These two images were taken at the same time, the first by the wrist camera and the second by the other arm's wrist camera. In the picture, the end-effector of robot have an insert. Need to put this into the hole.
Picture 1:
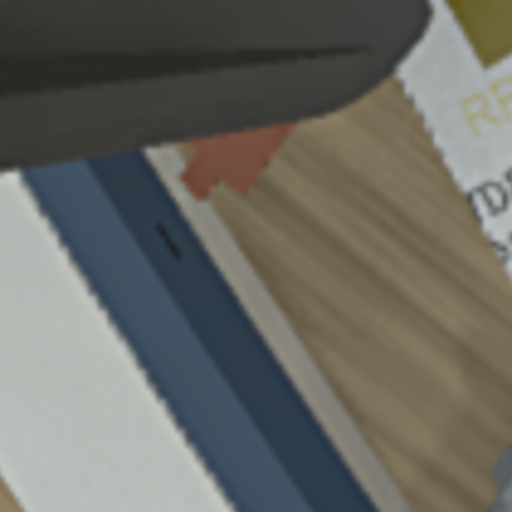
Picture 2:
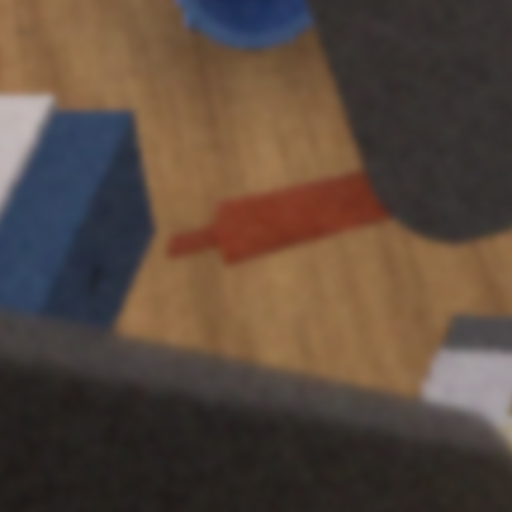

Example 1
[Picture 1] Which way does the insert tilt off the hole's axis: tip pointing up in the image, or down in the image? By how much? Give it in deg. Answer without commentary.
Down, 13.2°
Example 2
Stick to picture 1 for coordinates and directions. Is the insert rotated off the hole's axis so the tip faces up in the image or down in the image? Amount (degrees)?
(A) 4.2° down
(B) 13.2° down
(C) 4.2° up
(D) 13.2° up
B
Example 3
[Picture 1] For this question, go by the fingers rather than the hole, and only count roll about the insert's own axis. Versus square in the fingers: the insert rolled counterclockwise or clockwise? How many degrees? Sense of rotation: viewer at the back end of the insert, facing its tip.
Unclear from this view: somewhere between 18.0° clockwise and 15.0° counterclockwise. I'd look again from closer, or from another side.
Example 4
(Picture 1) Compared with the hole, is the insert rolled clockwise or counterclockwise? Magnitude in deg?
Hard to tell from this view: probably between 26.0° clockwise and 8.0° counterclockwise. A closer look or another angle would help.
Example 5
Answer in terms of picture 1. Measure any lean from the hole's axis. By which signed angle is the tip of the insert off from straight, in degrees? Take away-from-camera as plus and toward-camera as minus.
+7.9°
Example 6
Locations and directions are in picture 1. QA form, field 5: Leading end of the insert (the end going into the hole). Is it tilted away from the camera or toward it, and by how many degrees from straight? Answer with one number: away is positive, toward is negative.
7.9°
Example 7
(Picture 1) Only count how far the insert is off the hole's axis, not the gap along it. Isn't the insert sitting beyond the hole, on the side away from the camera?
No
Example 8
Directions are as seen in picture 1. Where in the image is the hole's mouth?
[168, 241]
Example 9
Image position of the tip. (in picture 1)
[189, 190]
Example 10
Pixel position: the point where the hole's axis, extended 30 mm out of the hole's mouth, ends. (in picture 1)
[397, 82]
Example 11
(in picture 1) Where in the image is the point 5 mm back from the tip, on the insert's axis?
[216, 157]
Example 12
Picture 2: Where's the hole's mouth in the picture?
[94, 279]
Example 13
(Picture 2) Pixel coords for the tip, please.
[168, 248]
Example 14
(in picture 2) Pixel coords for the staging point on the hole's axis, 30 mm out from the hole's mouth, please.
[444, 280]
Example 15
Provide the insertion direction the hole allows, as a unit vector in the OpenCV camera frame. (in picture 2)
[-0.99, -0.03, 0.15]
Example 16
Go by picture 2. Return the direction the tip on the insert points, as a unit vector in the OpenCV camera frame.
[-0.97, 0.23, 0.08]
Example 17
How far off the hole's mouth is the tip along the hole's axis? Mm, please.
5.9 mm
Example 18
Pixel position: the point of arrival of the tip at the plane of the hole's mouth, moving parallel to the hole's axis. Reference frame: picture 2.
[100, 248]
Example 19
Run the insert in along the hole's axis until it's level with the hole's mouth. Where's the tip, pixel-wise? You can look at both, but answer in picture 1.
[147, 219]
